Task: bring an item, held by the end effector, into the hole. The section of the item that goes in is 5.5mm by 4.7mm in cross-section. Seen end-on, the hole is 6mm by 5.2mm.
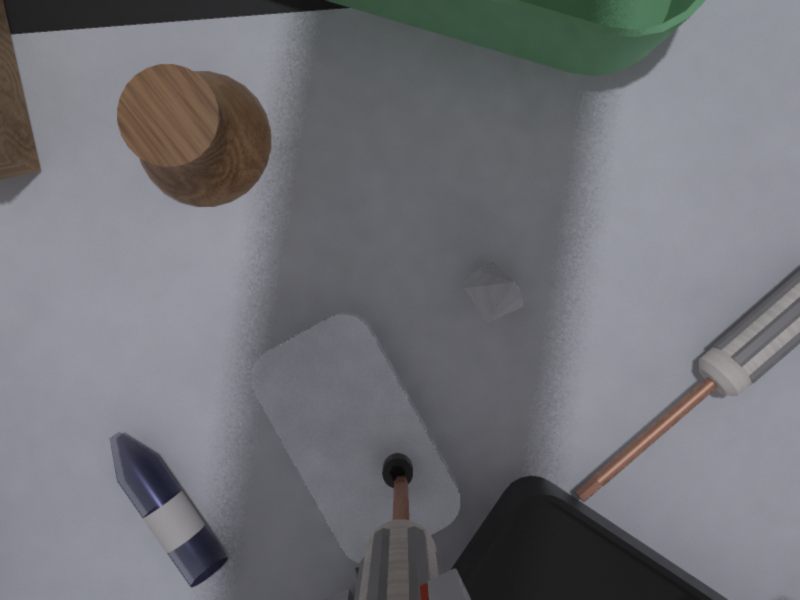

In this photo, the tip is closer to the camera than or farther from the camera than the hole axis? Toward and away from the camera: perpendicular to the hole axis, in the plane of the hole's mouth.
farther

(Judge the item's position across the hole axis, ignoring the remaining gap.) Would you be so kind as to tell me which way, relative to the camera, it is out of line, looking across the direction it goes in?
Away from the camera

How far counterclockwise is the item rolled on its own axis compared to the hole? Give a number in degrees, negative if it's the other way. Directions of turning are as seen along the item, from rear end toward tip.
-3.0

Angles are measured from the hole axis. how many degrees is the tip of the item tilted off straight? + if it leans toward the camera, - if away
-2.0°

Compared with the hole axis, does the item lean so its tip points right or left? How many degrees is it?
0.1° left
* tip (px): (401, 482)
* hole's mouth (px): (397, 473)
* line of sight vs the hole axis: 16.6°
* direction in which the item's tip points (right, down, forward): [0.00, -0.01, 1.00]
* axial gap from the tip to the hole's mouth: 1.6 mm
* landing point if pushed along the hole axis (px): (401, 481)
